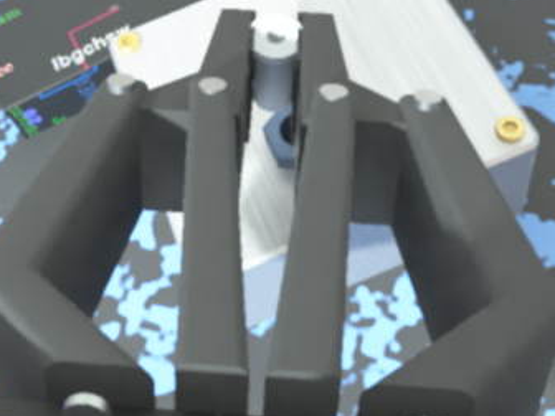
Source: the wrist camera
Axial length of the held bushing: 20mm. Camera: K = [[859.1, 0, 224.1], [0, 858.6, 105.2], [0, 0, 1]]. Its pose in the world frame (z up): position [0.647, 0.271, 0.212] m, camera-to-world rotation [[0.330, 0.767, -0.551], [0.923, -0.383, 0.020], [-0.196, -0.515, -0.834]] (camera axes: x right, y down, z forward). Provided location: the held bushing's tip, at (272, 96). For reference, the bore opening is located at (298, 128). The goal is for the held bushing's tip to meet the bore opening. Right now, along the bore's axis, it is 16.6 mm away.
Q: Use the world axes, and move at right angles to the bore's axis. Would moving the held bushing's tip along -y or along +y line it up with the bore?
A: +y

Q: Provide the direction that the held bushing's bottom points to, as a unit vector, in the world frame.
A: [-0.01, -0.19, -0.98]

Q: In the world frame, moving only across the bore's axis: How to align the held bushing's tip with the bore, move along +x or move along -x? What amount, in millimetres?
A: 0 mm

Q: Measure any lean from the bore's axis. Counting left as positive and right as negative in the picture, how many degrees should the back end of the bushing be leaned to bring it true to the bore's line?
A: 11°

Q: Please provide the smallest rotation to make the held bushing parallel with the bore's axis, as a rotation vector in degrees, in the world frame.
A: [11, -1, 0]

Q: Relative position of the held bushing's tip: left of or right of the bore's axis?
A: Left

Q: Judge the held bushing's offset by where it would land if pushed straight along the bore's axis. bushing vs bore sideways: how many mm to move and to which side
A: 4 mm, right

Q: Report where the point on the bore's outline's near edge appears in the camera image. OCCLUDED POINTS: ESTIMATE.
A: (303, 145)

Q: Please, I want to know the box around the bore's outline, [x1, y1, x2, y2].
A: [279, 112, 318, 146]

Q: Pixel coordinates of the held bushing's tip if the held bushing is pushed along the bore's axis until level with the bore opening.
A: (283, 134)

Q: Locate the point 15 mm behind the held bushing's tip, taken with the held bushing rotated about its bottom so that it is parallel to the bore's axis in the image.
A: (261, 57)

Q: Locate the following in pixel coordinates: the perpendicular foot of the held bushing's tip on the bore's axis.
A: (288, 90)

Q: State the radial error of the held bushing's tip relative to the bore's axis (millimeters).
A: 4

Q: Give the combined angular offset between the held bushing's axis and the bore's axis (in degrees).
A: 11
